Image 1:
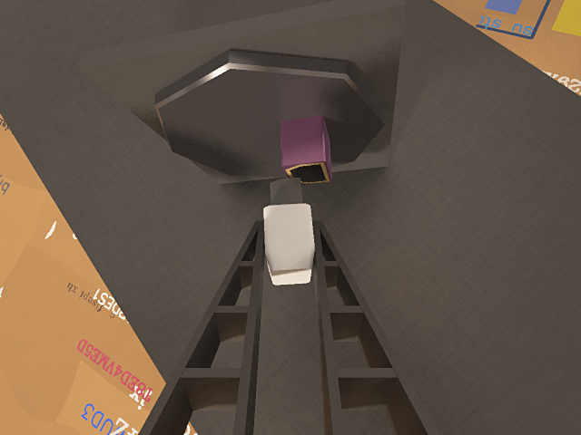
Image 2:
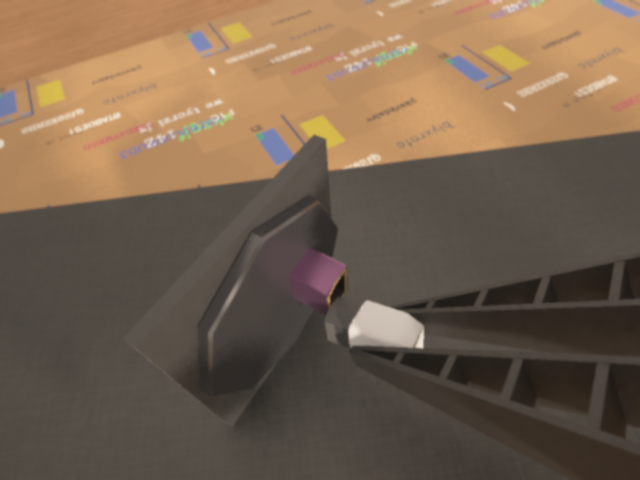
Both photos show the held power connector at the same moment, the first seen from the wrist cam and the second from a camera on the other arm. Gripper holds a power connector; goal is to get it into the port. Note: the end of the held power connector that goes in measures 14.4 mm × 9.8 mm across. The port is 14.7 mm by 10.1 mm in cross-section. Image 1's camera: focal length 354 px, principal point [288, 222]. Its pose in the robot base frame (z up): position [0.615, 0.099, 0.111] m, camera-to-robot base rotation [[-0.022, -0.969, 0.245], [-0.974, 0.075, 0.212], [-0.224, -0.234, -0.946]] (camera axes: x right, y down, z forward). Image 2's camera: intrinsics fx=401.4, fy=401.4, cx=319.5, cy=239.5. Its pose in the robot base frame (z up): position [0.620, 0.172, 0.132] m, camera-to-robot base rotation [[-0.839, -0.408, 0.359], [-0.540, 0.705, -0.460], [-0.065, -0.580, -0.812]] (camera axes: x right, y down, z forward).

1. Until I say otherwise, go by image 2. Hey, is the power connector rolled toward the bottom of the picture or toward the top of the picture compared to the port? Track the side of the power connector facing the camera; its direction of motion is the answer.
up
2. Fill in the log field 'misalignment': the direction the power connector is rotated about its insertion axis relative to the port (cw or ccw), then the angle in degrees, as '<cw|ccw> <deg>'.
cw 13.0
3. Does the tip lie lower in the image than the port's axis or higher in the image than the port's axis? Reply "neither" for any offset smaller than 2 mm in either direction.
lower
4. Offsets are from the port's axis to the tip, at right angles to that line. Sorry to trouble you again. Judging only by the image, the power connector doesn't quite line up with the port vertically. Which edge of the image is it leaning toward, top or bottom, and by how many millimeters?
Bottom, 9.5 mm
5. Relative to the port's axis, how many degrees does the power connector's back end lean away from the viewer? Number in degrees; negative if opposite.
-8.9
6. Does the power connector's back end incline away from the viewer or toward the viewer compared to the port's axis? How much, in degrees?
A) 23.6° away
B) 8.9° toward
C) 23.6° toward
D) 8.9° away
B
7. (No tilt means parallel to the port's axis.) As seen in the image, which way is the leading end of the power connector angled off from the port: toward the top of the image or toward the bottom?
bottom
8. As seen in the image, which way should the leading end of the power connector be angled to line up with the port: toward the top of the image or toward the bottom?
top
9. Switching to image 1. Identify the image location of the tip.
[285, 189]
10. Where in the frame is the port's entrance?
[308, 174]
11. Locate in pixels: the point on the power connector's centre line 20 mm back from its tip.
[289, 244]
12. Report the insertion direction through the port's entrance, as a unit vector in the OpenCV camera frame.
[-0.02, -0.97, 0.24]
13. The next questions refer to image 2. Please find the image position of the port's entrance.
[337, 292]
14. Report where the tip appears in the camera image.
[332, 320]
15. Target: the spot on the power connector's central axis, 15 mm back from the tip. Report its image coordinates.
[371, 334]
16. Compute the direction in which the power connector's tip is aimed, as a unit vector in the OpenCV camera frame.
[-0.85, -0.22, 0.47]
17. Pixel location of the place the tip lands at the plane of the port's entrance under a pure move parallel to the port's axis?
[325, 316]
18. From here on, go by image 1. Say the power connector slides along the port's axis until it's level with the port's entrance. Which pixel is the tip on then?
[285, 181]
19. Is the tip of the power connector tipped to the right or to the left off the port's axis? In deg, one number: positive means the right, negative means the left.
-2.8
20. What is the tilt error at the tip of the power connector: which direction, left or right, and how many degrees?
Left, 2.8°
